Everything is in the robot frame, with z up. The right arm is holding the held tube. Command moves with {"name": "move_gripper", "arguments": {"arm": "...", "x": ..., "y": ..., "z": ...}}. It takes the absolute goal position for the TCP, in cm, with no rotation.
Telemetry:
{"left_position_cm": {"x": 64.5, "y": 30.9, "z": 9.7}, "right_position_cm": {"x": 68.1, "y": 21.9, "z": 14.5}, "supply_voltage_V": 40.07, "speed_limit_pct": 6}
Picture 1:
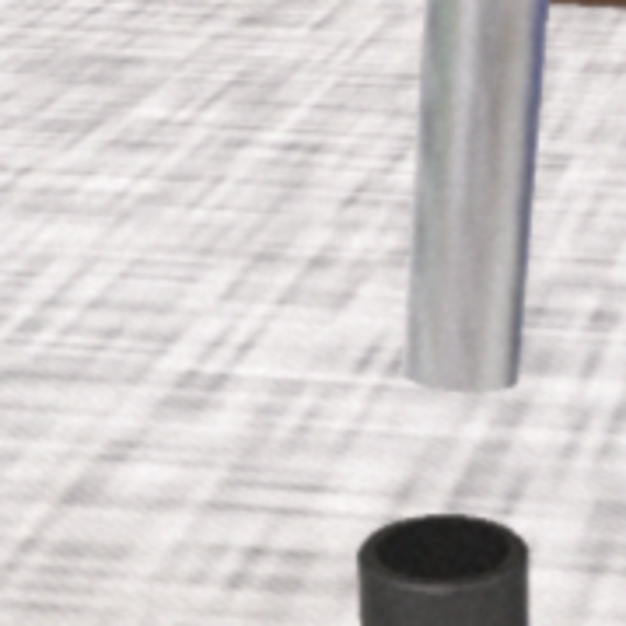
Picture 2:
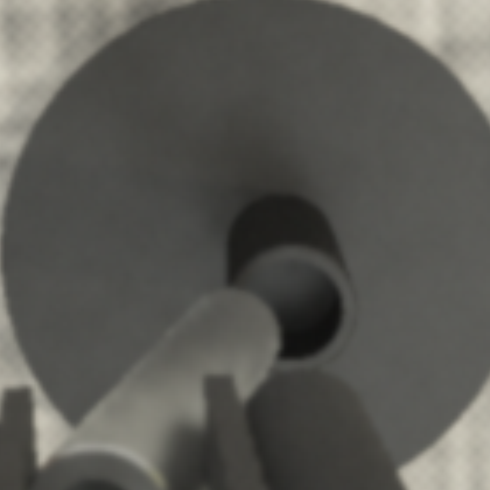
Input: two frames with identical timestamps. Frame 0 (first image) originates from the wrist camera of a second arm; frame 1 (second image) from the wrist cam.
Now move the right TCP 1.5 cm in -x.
{"name": "move_gripper", "arguments": {"arm": "right", "x": 66.6, "y": 21.9, "z": 14.5}}

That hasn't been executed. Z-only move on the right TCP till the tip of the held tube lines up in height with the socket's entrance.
{"name": "move_gripper", "arguments": {"arm": "right", "x": 68.1, "y": 21.9, "z": 13.1}}
